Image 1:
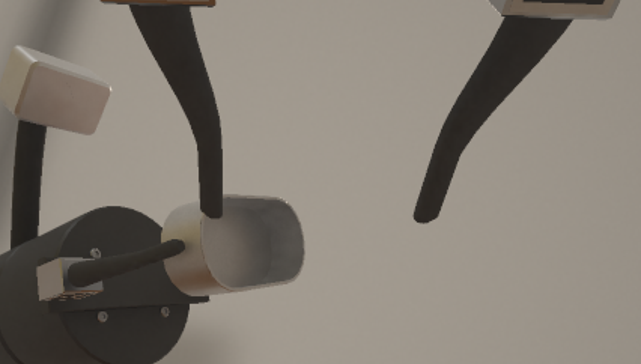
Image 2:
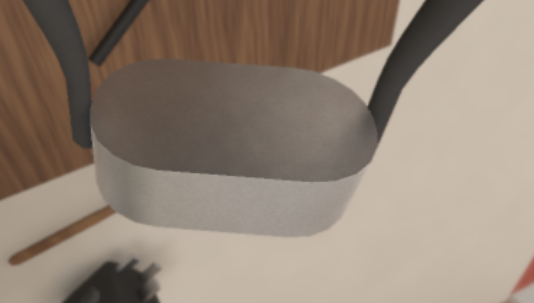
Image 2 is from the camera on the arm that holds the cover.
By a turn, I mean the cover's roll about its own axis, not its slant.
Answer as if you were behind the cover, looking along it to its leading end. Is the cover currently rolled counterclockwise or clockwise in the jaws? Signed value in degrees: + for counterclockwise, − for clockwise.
-4
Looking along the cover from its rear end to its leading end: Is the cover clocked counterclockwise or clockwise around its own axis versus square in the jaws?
Clockwise
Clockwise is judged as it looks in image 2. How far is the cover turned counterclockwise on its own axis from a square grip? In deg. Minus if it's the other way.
-4
